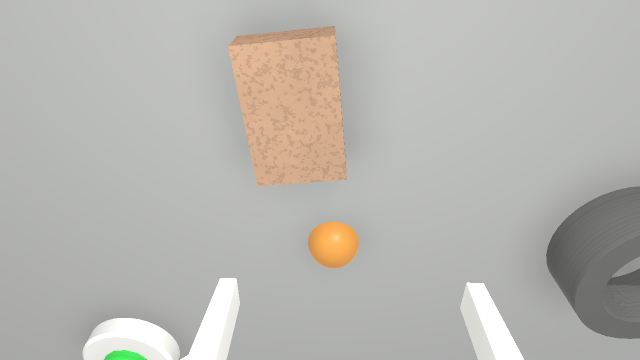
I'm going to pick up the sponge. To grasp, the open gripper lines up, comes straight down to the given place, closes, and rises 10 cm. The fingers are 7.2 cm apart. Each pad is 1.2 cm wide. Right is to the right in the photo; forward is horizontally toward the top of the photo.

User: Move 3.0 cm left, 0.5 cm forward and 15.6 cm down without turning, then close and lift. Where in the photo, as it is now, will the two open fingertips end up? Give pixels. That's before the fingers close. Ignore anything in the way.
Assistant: (236, 103) and (349, 105)

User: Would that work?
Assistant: Yes
